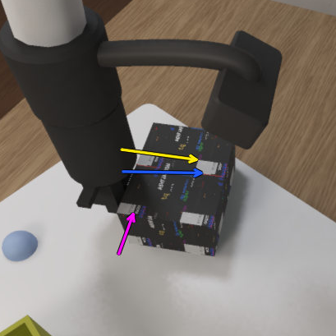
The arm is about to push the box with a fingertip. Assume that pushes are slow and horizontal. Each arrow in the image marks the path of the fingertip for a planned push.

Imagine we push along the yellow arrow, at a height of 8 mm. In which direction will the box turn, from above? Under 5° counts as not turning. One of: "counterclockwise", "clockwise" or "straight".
clockwise
